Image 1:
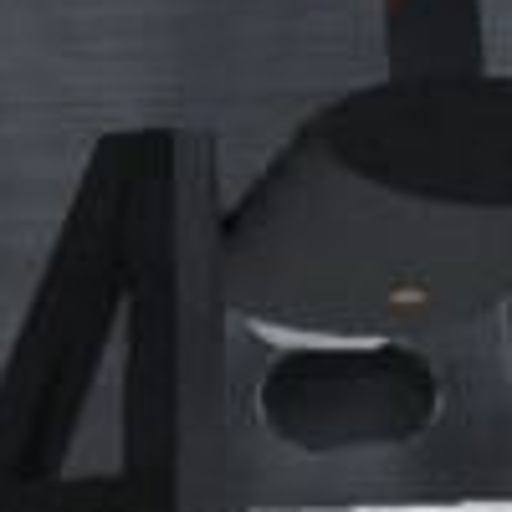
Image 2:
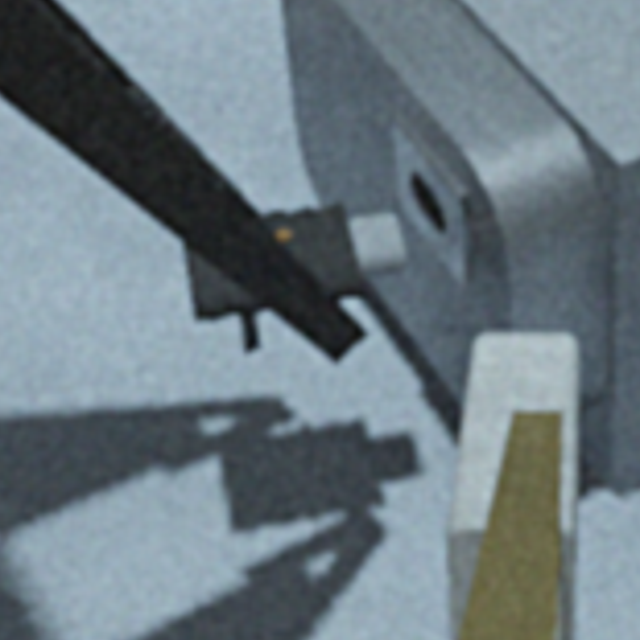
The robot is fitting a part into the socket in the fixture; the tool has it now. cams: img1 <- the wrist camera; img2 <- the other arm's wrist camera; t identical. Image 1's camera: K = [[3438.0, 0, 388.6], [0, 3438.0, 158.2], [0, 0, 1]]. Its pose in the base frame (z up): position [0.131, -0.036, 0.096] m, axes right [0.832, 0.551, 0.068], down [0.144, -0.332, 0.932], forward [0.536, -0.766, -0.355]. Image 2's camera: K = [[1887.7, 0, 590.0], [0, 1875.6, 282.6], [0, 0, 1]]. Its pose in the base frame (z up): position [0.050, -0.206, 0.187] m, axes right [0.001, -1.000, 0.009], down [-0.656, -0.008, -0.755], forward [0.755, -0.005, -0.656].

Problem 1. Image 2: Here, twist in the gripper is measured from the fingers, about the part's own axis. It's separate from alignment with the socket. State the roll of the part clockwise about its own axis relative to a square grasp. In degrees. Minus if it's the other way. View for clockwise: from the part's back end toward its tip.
0

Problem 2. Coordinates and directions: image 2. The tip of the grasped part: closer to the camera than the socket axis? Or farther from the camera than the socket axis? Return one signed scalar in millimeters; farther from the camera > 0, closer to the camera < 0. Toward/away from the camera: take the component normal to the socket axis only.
1.1

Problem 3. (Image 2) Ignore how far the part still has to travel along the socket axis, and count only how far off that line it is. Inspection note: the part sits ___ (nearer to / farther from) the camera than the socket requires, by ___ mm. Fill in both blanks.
Farther from, 1.1 mm

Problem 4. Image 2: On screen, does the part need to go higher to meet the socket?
Yes

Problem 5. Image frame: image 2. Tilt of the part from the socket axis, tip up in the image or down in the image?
down

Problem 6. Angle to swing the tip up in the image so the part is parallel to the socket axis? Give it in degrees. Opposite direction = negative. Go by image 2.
10

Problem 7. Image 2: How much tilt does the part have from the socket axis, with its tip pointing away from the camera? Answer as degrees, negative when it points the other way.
-10

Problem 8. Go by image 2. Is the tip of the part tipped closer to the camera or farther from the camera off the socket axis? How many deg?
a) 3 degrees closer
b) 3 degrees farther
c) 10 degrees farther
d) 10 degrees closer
d

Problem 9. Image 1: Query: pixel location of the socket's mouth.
[349, 392]

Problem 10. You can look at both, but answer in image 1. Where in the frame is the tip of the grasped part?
[319, 305]

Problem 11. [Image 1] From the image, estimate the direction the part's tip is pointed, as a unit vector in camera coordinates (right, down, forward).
[-0.32, 0.34, 0.89]

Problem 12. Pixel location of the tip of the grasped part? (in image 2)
[399, 243]

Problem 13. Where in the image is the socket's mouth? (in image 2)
[427, 201]

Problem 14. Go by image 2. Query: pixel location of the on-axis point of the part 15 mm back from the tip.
[278, 260]

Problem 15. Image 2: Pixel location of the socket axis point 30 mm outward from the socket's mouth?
[198, 277]

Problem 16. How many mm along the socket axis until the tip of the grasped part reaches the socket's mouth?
4.8 mm

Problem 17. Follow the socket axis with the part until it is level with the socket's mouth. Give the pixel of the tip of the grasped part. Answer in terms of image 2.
[434, 231]

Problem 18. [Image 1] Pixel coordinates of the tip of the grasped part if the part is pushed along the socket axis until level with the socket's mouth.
[315, 332]
